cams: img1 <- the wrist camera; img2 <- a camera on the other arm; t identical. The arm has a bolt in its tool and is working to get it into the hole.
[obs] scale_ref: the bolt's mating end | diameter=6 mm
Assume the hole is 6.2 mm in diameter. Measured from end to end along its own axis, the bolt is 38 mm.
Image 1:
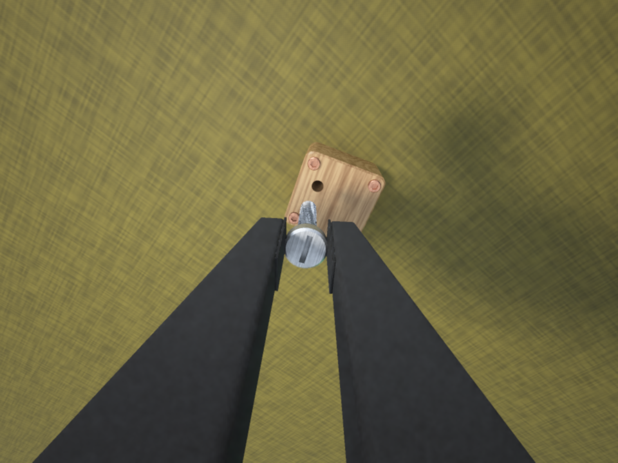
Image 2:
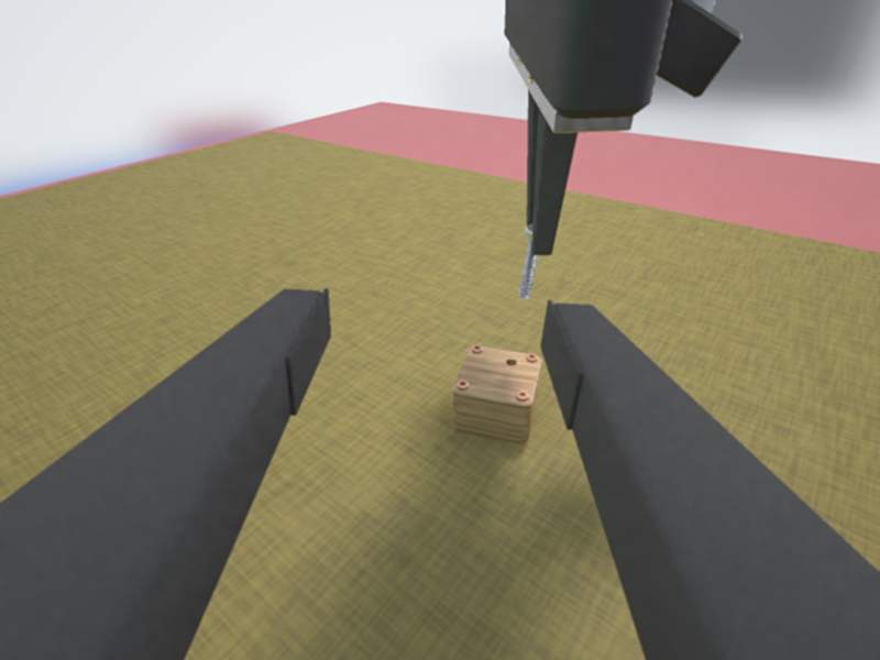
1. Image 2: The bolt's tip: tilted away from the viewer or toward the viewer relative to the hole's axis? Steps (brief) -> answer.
If it were straight, the bolt would be seen about 59° from end-on
It's seen about 57° from end-on
Its back end leans 59 - 57 = 2° toward the viewer, so its tip points away from the viewer
Answer: Away

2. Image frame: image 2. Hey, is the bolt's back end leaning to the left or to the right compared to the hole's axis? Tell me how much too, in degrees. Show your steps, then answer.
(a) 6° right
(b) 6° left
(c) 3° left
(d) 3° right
Tip at (523, 296)
20 mm back along its center line: (530, 262)
If it were straight, that would be at (526, 261)
The difference has a component of 4.4 px to the right
At about 2.06 px/mm, that's 4.4 / 2.06 = 2.1 mm
Its back end leans asin(2.1 / 20) = 6° that way, so its tip points to the left
Answer: a

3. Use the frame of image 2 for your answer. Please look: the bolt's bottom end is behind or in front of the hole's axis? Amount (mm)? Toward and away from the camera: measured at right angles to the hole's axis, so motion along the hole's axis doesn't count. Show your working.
Image 2: tip at (523, 296), hole at (511, 362)
Image 1: tip at (308, 208), hole at (317, 186)
Let g be the gap along the axis, d the offset away from image 2's camera, and s the offset to the right in image 2
s ≈ 4.0 mm
In image 2 it looks 34.5 mm out along the axis: 0.78 g + 0.62 d - 0.01 s = 34.5
In image 1 it looks -2.1 mm across the axis (right is positive): -1.0 d + 0.07 s = -2.1
Solving: g = 42.4 mm, d = 2.4 mm
Answer: Behind, 2.4 mm
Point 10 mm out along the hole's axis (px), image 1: (316, 192)
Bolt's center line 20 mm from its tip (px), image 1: (307, 225)
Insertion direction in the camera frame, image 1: [0.08, -0.45, 0.89]
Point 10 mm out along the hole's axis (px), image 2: (512, 348)
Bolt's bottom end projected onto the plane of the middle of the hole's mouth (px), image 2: (518, 360)
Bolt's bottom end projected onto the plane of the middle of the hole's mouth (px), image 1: (314, 177)

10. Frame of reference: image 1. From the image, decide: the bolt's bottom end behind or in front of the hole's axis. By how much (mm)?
In front, 4.1 mm

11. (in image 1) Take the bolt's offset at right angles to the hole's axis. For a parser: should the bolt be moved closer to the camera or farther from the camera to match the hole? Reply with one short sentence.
It should be moved farther from the camera.

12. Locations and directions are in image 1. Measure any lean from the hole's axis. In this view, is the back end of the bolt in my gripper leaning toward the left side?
No

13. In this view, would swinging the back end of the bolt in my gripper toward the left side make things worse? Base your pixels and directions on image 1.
No
